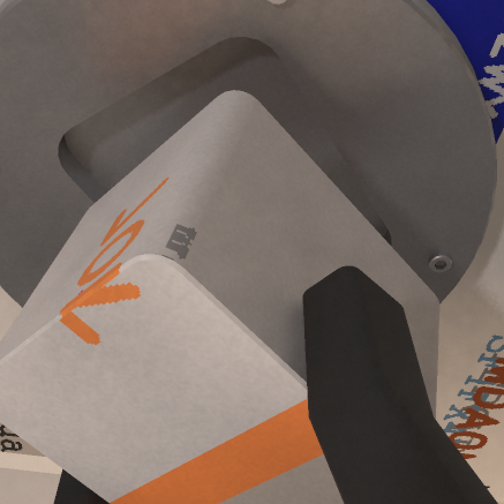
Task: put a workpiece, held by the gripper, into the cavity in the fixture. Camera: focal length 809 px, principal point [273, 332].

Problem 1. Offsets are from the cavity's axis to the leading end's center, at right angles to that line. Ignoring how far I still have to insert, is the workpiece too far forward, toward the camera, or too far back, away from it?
It's too far forward.
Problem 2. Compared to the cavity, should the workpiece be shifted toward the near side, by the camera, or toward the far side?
Toward the far side, 6.9 mm.
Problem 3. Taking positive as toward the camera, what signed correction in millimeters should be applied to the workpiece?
-6.9 mm
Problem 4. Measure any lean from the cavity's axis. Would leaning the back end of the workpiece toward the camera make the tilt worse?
Yes
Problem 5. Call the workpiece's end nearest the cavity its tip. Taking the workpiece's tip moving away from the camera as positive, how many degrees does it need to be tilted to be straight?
-5.3°
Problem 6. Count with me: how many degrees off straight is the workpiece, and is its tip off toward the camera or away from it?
5.3 degrees, away from the camera.
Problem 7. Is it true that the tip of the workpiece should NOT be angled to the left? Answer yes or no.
no
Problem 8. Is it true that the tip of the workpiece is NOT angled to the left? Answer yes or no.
yes
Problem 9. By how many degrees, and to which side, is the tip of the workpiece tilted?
10.5° to the right
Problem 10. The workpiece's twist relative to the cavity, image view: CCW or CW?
CCW
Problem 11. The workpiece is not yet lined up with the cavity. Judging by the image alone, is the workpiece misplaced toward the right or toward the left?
Toward the right
